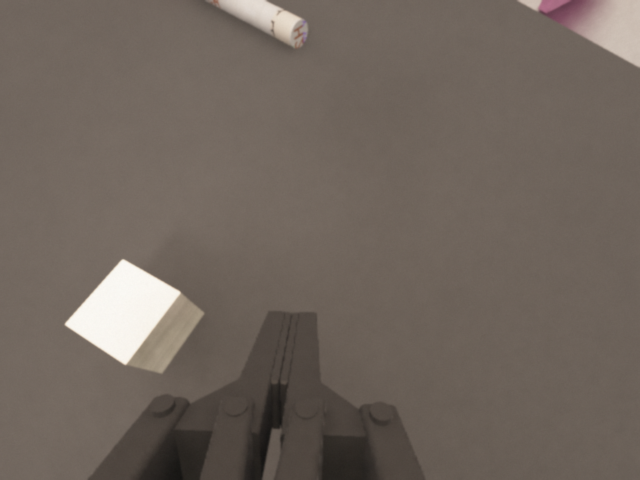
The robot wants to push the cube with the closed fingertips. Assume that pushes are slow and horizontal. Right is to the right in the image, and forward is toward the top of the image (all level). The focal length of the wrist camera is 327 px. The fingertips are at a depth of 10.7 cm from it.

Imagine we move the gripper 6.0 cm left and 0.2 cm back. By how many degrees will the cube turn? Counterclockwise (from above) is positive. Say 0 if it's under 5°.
-37
